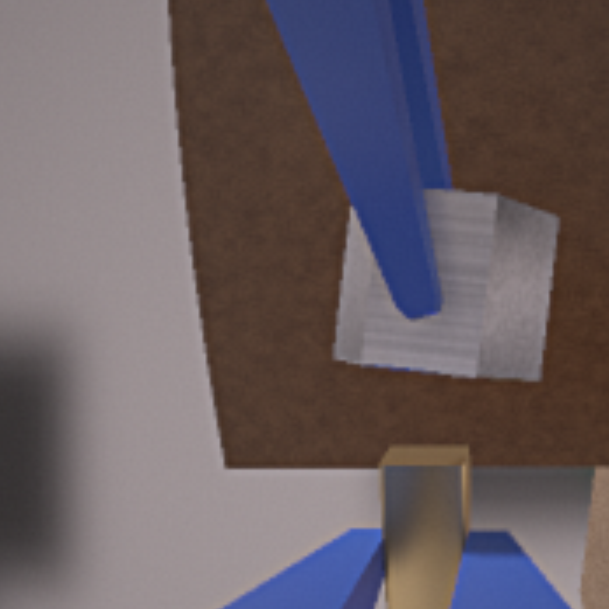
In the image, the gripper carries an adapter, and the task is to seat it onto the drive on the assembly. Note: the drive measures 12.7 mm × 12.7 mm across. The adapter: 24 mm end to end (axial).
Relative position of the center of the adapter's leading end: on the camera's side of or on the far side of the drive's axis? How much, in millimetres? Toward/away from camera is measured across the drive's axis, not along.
Hard to tell from this view: somewhere between 5.0 mm to the camera's side and 5.0 mm to the far side. I'd look again from closer, or from another side.
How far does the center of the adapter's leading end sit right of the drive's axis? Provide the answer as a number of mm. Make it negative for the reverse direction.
1.6
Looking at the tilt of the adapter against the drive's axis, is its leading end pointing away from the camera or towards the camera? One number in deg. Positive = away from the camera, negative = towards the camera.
-6
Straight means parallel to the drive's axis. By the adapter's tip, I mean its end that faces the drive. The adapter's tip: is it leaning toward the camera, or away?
toward
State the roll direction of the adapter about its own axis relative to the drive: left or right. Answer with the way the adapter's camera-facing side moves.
Left
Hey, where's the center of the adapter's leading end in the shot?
[434, 369]
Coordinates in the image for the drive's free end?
[425, 455]
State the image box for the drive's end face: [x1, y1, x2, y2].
[377, 445, 470, 465]
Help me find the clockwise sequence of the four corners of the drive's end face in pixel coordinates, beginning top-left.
[390, 445], [470, 445], [464, 465], [377, 465]
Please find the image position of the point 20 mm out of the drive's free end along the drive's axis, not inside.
[422, 323]
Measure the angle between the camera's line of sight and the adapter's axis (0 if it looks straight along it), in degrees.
88
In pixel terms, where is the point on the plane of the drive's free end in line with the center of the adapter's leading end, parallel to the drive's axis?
[436, 456]
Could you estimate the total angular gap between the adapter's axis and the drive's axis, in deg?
9
